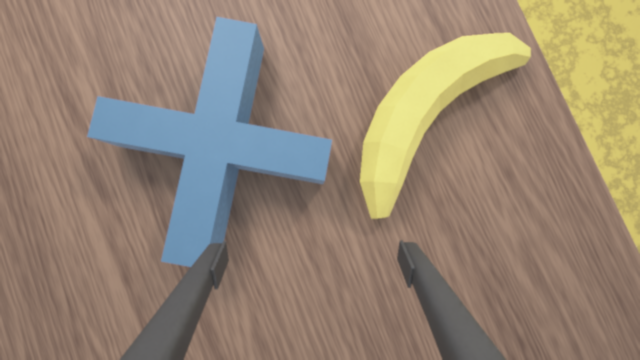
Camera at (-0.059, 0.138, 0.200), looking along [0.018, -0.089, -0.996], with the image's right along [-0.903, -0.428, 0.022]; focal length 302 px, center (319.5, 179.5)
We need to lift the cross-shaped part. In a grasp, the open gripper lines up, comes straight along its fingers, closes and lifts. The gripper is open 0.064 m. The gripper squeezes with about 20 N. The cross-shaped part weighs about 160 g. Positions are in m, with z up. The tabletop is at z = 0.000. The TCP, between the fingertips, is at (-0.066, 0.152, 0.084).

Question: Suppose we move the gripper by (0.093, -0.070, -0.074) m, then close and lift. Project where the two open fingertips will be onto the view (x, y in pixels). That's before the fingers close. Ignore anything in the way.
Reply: (179, 71) and (279, 71)

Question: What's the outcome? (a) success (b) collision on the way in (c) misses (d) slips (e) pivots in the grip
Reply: a

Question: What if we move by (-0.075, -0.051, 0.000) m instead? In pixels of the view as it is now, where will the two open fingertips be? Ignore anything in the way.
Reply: (462, 213) and (625, 212)

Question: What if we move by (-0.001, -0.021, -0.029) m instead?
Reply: (267, 201) and (400, 201)
